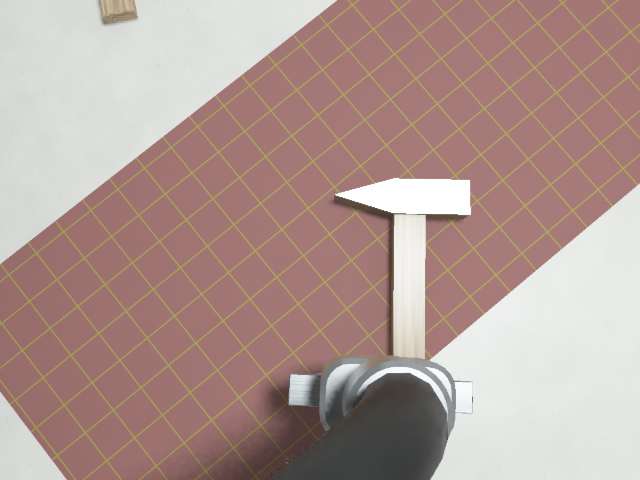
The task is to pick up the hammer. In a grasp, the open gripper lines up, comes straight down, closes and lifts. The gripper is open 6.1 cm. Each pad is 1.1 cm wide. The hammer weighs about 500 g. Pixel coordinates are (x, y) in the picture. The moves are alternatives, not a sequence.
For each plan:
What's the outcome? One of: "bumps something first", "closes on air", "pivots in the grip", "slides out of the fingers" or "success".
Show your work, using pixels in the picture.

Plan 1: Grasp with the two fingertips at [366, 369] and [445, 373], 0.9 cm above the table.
Way in: clear.
The fingers overlap it by 1.1 cm from their tips.
Width at the pads: 2.3 cm
Once gripped, the pads press on it head-on.
Weight: about 500 g
Center of mass: [412, 210], 12.6 cm horizontally from the middle of where it's gripped
That's more twist than the pads can resist.
Answer: pivots in the grip

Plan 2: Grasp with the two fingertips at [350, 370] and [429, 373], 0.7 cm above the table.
Way in: clear.
The fingers overlap it by 1.3 cm from their tips.
Width at the pads: 2.4 cm
Once gripped, the pads press on it head-on.
Weight: about 500 g
Center of mass: [412, 210], 12.7 cm horizontally from the middle of where it's gripped
That's more twist than the pads can resist.
Answer: pivots in the grip

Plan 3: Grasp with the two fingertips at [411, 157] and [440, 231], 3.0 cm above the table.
Way in: clear.
Between the pads: nothing. They close 0.4 cm short of it.
Answer: closes on air
